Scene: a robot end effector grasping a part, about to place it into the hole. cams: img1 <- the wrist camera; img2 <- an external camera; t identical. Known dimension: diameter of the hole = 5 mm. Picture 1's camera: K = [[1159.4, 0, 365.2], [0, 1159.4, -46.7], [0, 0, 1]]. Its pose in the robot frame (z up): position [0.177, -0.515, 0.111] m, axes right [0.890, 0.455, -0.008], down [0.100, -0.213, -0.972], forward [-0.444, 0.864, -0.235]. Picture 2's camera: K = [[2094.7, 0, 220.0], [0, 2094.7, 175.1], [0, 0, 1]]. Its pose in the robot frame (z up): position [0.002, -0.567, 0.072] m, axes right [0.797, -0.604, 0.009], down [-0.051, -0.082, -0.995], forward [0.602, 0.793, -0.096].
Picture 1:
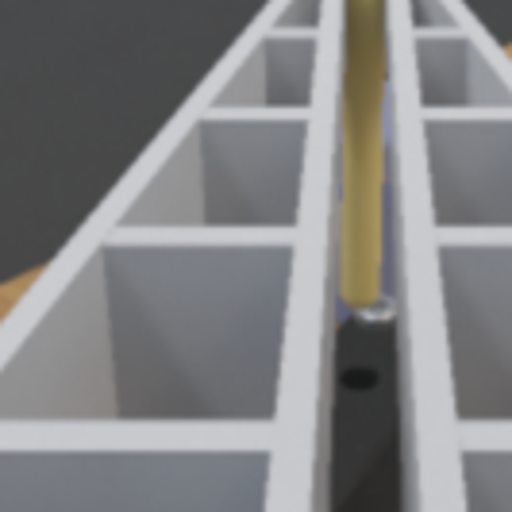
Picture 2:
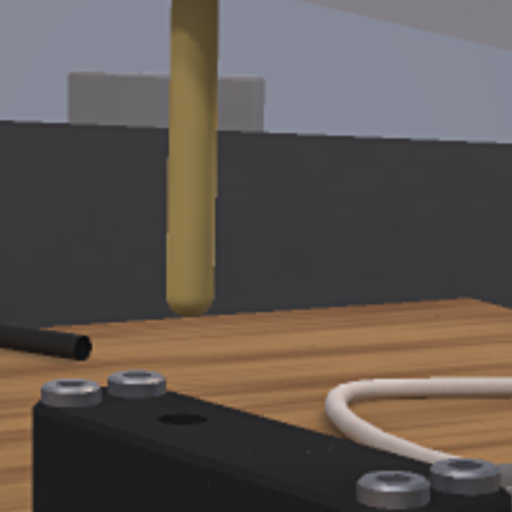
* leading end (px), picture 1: [359, 306]
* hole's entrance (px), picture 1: [359, 378]
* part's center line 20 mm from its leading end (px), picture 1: [362, 148]
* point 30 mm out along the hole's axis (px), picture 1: [357, 147]
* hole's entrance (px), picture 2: [182, 419]
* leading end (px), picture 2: [189, 317]
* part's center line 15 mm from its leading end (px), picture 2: [192, 161]
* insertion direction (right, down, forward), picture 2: [-0.01, 1.00, 0.10]
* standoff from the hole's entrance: 10.1 mm
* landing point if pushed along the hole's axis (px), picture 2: [188, 419]
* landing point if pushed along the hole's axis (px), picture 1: [360, 381]

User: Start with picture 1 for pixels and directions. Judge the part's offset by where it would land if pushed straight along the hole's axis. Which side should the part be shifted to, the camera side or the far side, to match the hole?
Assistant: The far side, 0.7 mm.

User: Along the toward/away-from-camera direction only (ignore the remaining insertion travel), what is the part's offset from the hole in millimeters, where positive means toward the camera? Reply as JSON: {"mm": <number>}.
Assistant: {"mm": 0.7}
